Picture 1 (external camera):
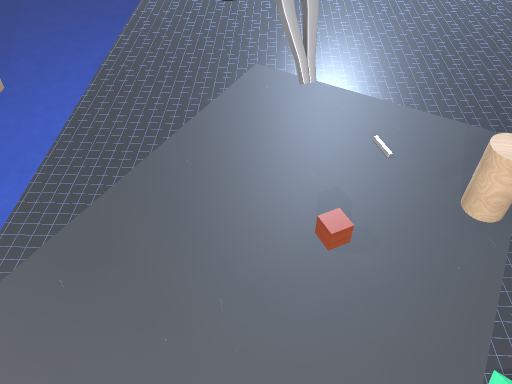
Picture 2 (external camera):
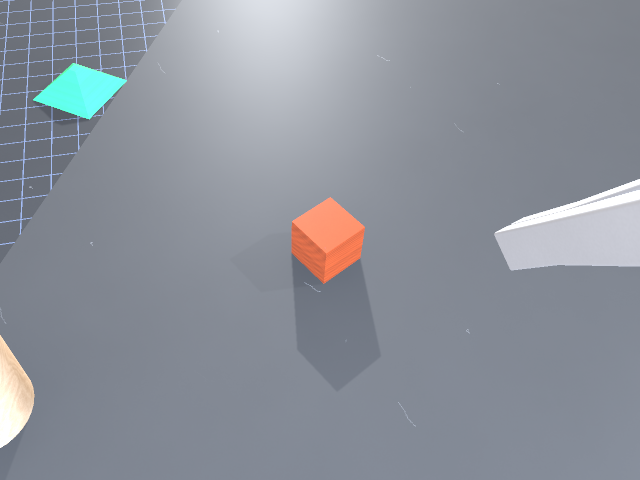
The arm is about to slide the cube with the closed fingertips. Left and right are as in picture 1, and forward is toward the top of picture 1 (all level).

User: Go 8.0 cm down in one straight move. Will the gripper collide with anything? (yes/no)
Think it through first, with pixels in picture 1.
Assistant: Path of the gripper's tip: (307, 83) to (301, 148)
Height above the table: 11.8 cm to 3.9 cm
Nothing is in the way.
Answer: no
